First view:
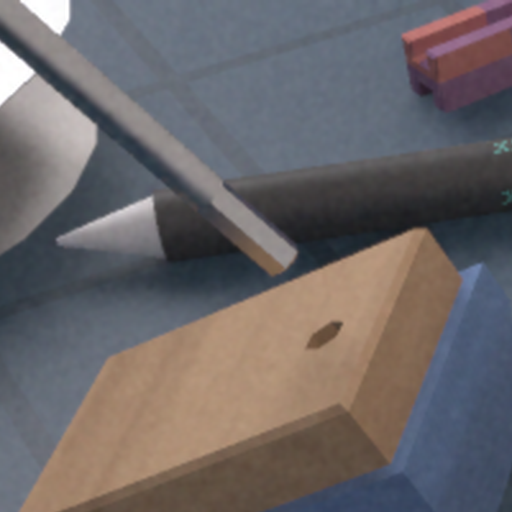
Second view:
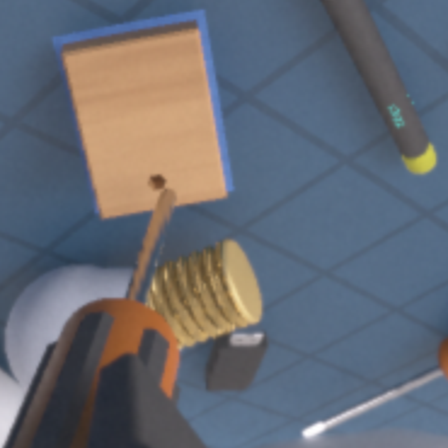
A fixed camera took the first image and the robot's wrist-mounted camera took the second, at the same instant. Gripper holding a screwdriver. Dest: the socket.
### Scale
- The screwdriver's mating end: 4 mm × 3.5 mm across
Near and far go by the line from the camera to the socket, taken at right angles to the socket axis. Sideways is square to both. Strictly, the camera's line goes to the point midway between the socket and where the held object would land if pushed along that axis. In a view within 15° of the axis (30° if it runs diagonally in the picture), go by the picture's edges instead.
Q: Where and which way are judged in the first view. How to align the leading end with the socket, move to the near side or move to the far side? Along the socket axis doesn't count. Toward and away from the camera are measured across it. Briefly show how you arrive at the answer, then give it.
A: The first view: leading end at (285, 261), socket at (324, 335)
The second view: leading end at (168, 195), socket at (156, 182)
Let g be the gap along the axis, d the offset away from the first view's camera, and s the offset to the right in the first view
s ≈ 1.5 mm
In the first view it looks 7.9 mm out along the axis: 0.93 g + 0.37 d = 7.9
In the second view it looks 3.1 mm out along the axis: 0.44 g - 0.6 d + 0.66 s = 3.1
Solving: g = 7.7 mm, d = 2.1 mm
Answer: near side
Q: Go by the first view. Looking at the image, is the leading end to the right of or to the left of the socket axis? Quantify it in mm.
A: right, 1.5 mm
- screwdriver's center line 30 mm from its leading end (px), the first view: (39, 47)
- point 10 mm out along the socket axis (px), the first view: (263, 257)
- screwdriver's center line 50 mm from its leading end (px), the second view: (139, 287)
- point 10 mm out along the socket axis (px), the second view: (157, 201)
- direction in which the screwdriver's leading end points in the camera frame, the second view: [0.10, -0.54, 0.84]
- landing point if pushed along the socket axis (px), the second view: (167, 180)
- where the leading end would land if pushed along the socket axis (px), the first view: (331, 320)
